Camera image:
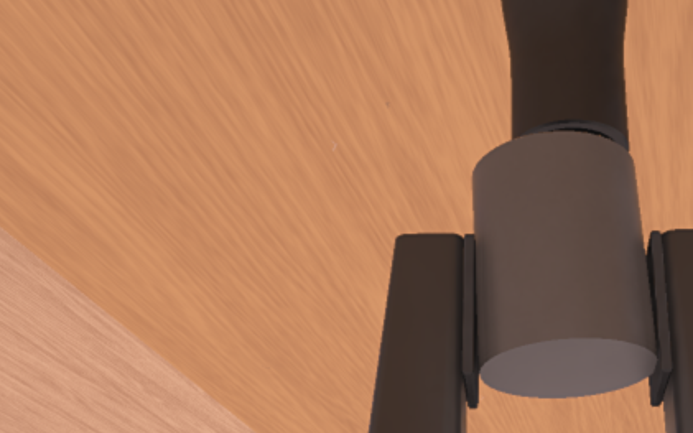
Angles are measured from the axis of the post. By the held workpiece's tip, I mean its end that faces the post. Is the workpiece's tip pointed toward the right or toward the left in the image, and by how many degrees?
Toward the left, 2°
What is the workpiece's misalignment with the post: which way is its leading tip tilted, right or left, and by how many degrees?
Left, 2 degrees
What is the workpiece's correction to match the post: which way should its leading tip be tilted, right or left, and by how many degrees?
Right, 2 degrees
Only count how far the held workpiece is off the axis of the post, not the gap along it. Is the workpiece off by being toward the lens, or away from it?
Toward the lens, 8.7 mm.
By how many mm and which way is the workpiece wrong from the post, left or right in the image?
2.3 mm left
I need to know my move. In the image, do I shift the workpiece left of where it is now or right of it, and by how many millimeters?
Right of it, 2.3 mm
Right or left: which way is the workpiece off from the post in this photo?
It's off to the left.
